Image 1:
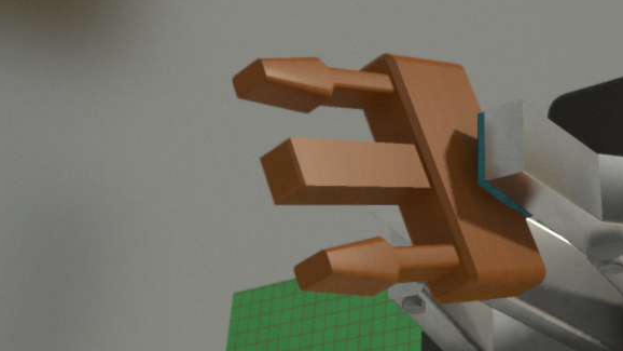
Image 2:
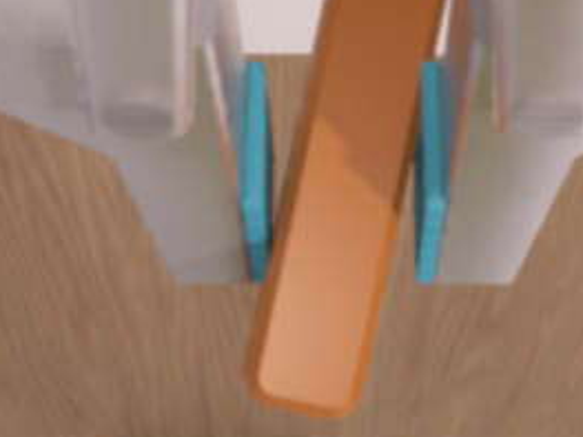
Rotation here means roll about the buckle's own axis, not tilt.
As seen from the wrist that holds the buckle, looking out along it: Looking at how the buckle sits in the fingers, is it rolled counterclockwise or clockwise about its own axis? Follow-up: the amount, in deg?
12° clockwise

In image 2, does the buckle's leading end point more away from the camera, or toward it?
Away
